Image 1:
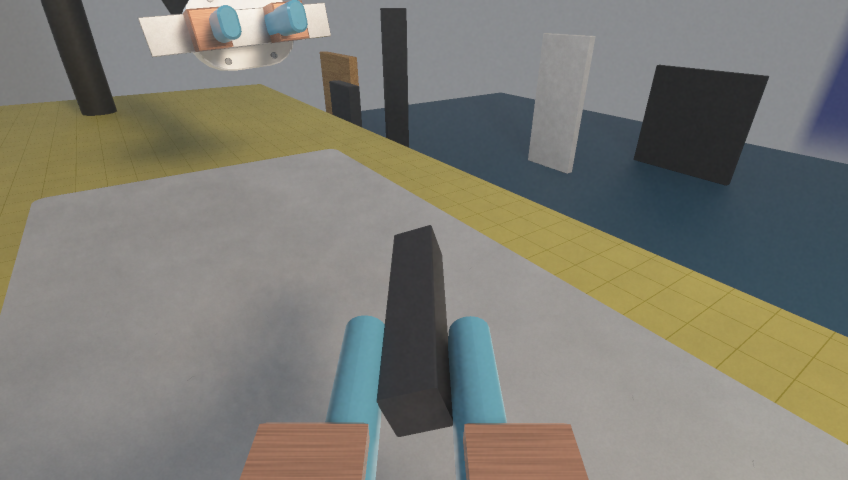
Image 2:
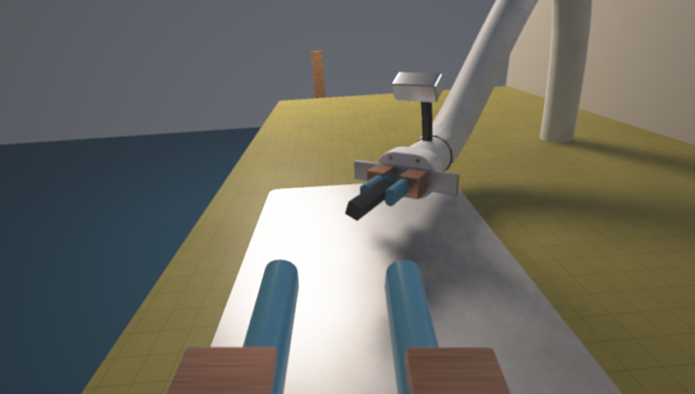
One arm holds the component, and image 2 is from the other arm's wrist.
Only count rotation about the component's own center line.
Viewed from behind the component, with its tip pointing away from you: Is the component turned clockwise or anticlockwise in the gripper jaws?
anticlockwise
